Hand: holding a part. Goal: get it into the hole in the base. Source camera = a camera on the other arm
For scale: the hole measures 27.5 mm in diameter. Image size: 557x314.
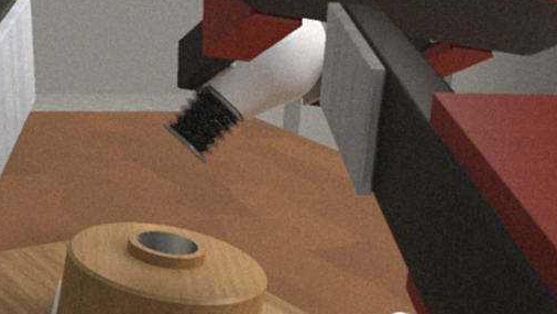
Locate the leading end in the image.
[183, 144]

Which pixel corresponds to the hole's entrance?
[167, 242]

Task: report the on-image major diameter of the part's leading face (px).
55

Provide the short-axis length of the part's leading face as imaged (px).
1

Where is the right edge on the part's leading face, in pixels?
[203, 163]

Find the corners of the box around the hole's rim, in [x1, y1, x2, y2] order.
[136, 231, 198, 254]

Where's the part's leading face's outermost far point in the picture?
[180, 142]

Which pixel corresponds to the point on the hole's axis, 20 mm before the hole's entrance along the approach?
[175, 198]

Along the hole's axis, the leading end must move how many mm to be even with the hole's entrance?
44.1 mm

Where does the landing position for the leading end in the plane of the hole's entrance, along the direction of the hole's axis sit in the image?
[165, 242]

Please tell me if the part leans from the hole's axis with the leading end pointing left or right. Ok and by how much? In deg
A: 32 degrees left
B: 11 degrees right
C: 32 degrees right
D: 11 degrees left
A

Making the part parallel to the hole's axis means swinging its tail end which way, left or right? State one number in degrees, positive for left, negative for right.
+32

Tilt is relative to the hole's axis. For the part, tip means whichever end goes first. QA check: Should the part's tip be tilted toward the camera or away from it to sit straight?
The tip should be tilted 12° away from the camera.
